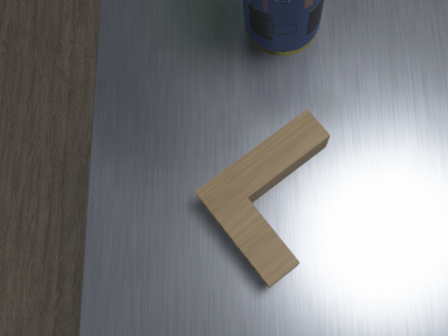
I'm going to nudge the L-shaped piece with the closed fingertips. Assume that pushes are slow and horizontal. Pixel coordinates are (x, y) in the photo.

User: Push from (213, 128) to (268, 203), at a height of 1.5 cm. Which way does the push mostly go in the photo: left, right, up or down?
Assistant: down

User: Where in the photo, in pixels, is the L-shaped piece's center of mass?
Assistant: (261, 194)

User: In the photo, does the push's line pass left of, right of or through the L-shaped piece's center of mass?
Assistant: Through it

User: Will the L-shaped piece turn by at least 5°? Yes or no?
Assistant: No
